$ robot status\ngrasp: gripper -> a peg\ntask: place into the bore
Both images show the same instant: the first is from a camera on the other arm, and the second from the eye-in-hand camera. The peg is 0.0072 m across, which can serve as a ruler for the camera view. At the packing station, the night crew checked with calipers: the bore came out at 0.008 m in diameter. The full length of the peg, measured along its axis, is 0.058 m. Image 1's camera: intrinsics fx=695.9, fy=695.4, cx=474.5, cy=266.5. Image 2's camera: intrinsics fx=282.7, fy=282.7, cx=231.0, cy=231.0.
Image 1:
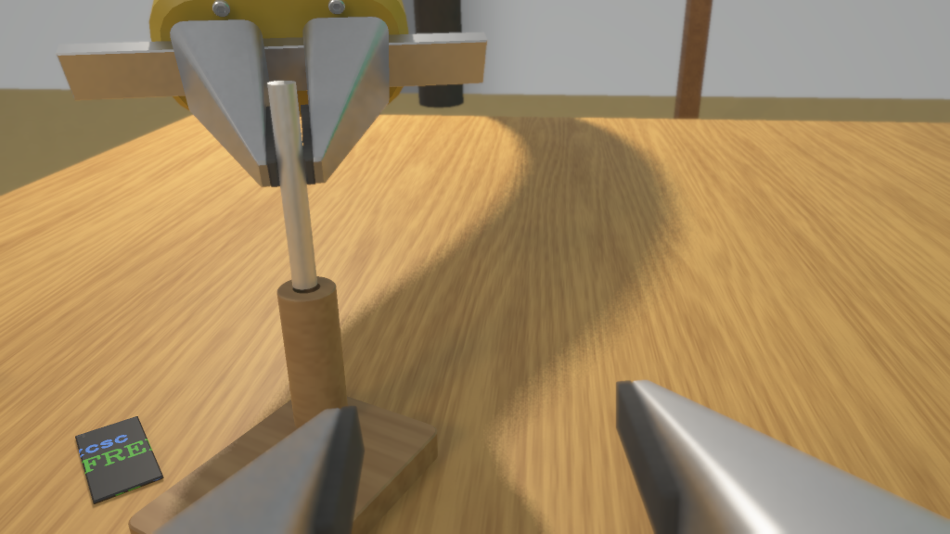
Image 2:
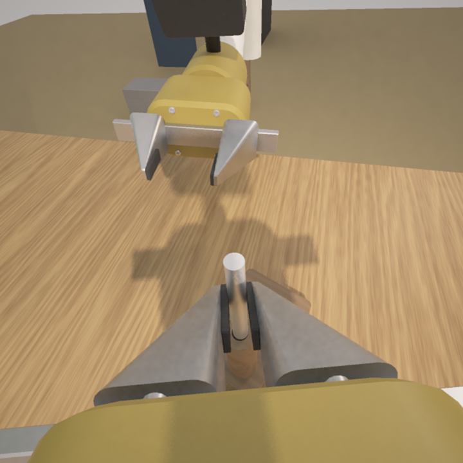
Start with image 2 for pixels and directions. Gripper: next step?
It's lined up and straight, so guide it straight in.
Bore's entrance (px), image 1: (306, 287)
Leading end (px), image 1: (305, 284)
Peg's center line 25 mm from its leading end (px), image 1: (295, 202)
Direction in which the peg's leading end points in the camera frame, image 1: [0.01, 0.92, 0.40]
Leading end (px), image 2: (240, 331)
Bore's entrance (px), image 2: (239, 332)
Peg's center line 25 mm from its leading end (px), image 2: (238, 307)
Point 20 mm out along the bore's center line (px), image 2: (238, 314)
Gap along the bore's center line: 1.1 mm
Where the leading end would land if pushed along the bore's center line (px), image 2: (240, 332)
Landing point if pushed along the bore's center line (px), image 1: (305, 287)
